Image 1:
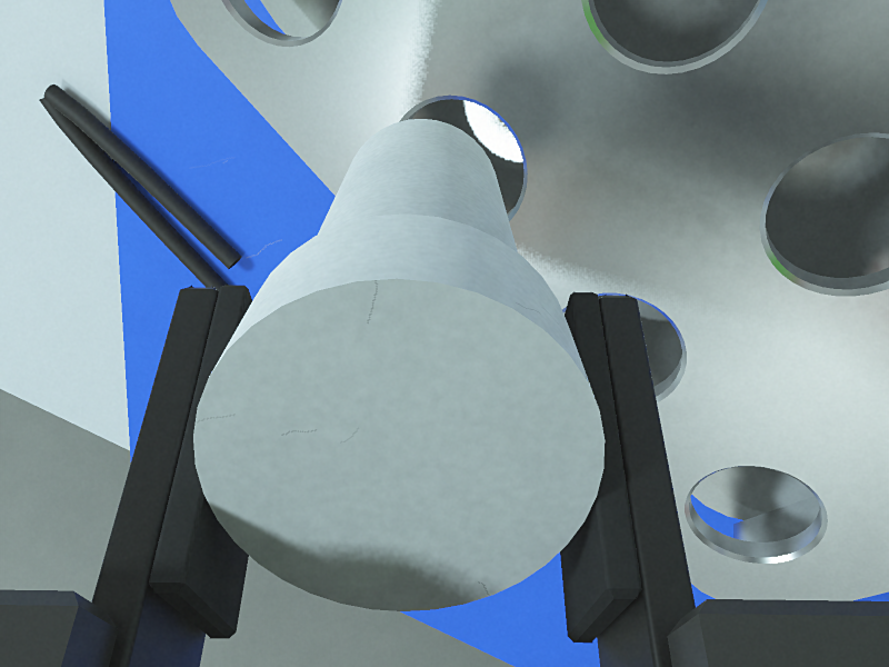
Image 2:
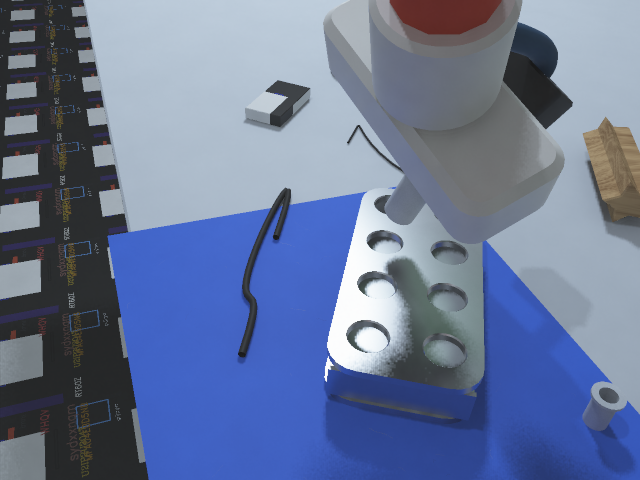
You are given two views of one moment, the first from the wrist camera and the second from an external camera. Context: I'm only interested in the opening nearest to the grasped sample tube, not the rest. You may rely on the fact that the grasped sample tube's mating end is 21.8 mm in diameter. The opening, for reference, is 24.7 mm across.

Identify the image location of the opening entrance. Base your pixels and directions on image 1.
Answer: (455, 171)

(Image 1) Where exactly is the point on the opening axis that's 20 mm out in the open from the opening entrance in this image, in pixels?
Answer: (413, 212)

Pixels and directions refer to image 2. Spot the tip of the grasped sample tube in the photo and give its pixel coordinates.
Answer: (398, 213)

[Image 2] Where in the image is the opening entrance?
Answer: (384, 241)

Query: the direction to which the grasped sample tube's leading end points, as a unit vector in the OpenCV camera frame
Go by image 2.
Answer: [-0.31, 0.57, 0.76]

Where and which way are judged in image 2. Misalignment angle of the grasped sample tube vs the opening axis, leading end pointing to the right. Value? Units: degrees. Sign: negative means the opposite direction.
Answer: -18

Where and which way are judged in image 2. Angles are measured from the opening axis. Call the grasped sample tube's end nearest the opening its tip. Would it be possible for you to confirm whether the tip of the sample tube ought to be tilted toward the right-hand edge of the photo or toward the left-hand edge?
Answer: It ought to be tilted toward the right-hand edge.

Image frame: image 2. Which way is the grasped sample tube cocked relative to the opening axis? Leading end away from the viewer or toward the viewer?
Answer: Away

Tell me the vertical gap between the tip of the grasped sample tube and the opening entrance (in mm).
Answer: 26

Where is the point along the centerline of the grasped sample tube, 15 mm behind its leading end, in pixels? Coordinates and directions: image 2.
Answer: (408, 199)

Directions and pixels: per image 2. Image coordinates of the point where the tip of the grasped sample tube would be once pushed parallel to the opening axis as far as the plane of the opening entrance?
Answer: (393, 242)

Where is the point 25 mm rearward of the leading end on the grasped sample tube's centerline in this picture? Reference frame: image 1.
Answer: (416, 259)

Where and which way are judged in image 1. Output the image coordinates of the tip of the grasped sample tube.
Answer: (422, 195)

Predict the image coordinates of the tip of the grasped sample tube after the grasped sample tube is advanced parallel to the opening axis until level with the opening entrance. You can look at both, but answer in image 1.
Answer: (475, 144)

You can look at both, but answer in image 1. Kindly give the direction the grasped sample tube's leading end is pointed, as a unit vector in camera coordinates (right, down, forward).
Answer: [-0.01, -0.46, 0.89]

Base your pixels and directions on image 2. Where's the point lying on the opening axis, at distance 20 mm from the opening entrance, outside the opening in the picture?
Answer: (388, 219)

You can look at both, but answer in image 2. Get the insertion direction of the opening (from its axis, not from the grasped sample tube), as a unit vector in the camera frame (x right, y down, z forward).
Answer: [-0.06, 0.77, 0.63]

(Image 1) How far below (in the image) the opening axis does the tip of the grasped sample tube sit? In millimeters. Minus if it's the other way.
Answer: -5

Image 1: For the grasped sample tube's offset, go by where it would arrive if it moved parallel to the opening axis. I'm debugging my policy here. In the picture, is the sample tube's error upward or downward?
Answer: Upward

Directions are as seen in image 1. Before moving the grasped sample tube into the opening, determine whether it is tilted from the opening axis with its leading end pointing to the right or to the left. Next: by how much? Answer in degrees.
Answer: 20 degrees left
